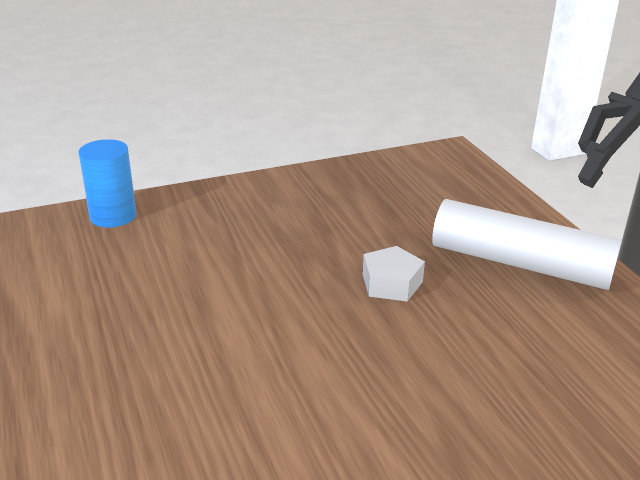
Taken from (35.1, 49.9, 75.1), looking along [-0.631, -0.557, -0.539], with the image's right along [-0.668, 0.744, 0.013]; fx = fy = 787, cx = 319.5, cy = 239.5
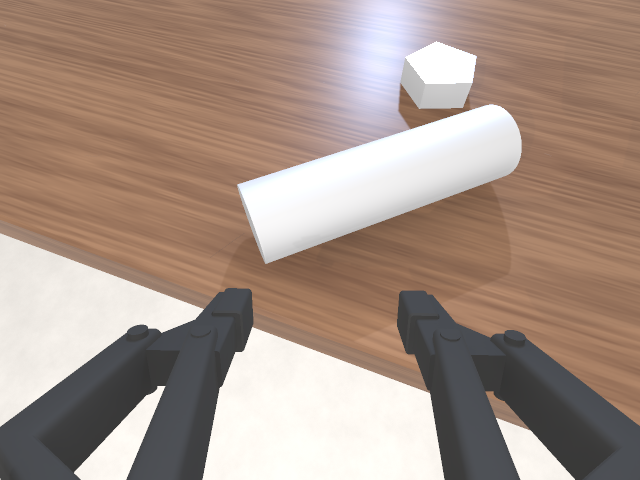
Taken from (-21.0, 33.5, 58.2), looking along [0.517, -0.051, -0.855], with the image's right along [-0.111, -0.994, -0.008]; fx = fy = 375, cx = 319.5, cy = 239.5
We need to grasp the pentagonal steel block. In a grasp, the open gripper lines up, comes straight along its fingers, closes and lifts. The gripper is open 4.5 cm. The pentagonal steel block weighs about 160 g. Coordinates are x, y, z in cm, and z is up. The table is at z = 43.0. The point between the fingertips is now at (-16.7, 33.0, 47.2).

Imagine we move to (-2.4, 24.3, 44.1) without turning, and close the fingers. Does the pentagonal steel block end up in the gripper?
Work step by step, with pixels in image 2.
Open fingertips: (403, 80) and (480, 81)
Their height above the table: 1.1 cm
Way in: clear.
The fingers overlap it by 1.2 cm from their tips.
Width at the pads: 3.4 cm
Once gripped, the pads press on it about 20° from head-on.
Weight: about 160 g
Center of mass: (439, 76)
The pads can hold that.
Answer: Yes

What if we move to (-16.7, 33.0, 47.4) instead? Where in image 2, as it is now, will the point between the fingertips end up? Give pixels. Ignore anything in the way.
(325, 304)

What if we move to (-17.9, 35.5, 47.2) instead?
(242, 353)

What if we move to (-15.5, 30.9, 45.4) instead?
(376, 287)

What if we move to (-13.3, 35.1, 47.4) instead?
(251, 217)

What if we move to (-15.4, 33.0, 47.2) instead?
(320, 269)

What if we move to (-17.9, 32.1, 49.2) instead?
(364, 317)

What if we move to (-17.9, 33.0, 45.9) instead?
(329, 356)
